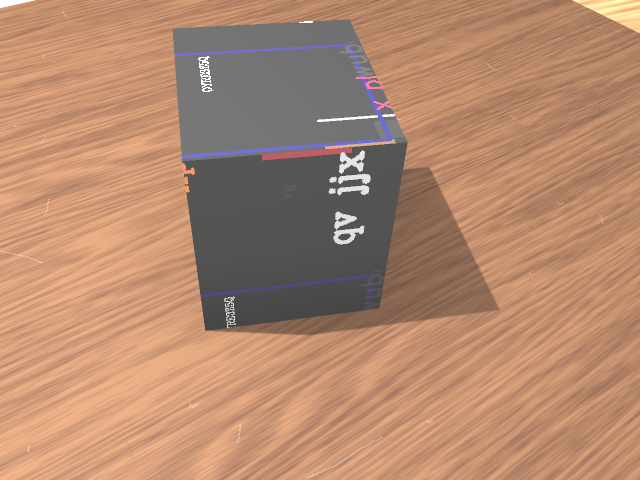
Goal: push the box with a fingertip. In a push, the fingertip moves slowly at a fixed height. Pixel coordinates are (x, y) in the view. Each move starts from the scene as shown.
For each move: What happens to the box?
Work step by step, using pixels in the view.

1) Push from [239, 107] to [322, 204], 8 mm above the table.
Center of mass: [278, 172]
Looking along the push, its line passes 21 mm left of the center of mass.
Pushing on the left turns it clockwise.
Answer: It slides, and turns clockwise by about 30° (seen from above).

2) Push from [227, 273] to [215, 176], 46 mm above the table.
Center of mass: [278, 172]
Looking along the push, its line passes 21 mm left of the center of mass.
Pushing on the left turns it clockwise.
Answer: It slides, and turns clockwise by about 25° (seen from above).
